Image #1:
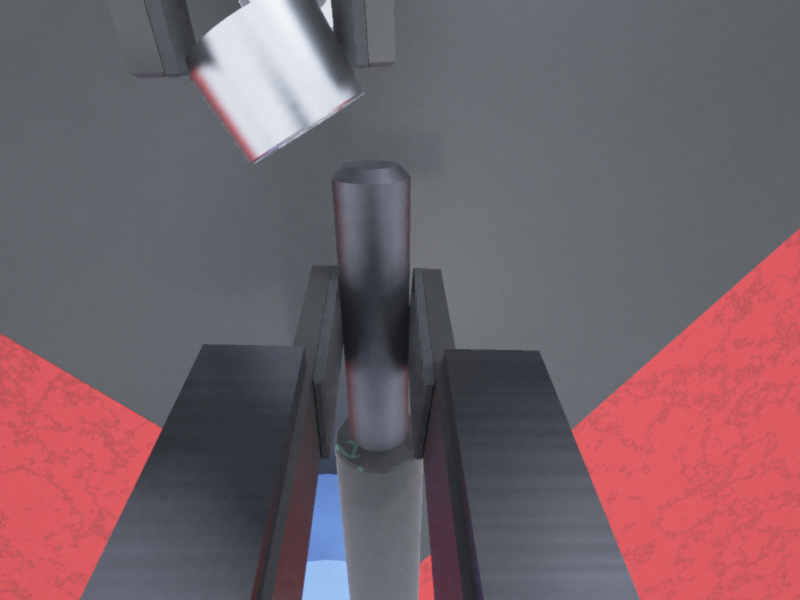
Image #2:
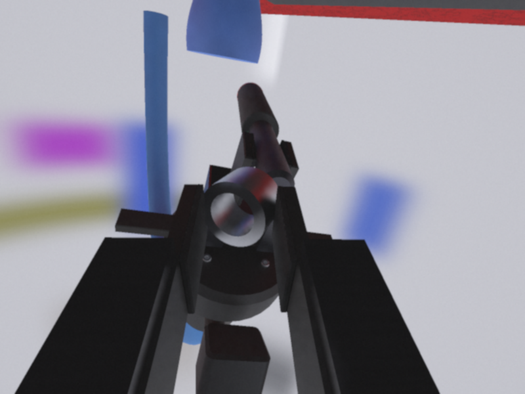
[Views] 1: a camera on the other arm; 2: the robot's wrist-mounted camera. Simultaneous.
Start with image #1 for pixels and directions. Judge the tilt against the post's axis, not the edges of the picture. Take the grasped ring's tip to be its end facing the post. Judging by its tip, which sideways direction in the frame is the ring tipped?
Right
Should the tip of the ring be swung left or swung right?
It should be swung left.
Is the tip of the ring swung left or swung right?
It's swung right.
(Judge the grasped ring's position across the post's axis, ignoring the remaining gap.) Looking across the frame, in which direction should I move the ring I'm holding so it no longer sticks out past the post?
To the right.
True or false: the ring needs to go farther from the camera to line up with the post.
True
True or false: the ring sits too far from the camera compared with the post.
False
